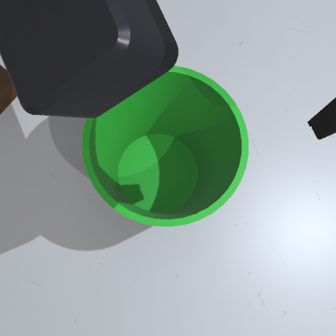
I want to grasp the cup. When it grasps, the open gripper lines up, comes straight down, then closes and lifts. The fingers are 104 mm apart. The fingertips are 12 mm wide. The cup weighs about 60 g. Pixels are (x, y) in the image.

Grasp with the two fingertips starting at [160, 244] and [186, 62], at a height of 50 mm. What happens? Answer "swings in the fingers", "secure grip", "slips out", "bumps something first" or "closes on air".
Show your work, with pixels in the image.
Way in: clear.
The fingers overlap it by 25 mm from their tips.
Width at the pads: 82 mm
Once gripped, the pads press on it about 5° from head-on.
Weight: about 60 g
Center of mass: [160, 161], 6 mm horizontally from the middle of where it's gripped
The pads can hold that.
Answer: secure grip
